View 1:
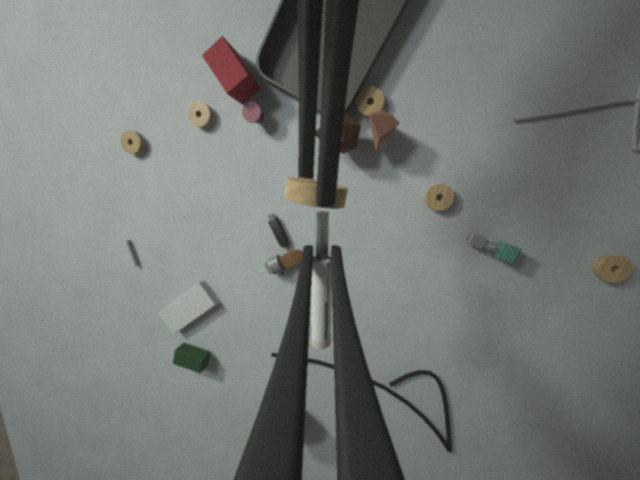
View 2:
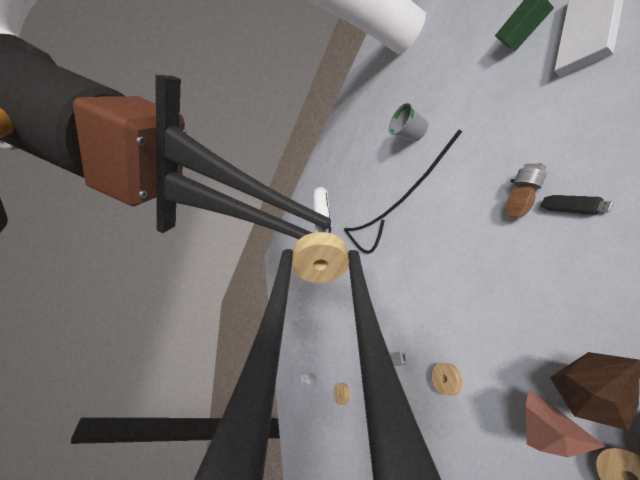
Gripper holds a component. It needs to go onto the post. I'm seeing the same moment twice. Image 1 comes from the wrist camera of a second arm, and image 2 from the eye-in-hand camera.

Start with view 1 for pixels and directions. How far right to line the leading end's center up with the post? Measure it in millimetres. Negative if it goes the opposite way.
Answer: +3.8
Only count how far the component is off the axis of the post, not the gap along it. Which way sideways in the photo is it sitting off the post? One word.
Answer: left
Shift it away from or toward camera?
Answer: Away
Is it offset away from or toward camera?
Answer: Toward
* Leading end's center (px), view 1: x=314, y=201
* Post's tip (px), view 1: x=322, y=212
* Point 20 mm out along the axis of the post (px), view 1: x=322, y=170
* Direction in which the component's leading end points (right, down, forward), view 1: [-0.16, 0.94, 0.29]
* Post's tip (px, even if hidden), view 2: x=324, y=252
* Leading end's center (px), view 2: x=320, y=252
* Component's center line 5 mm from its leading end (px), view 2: x=320, y=259
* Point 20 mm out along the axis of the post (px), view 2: x=326, y=276
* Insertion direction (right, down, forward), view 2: [-0.02, -0.57, 0.82]
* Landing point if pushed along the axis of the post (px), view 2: x=319, y=245
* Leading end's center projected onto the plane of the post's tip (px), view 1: x=314, y=214
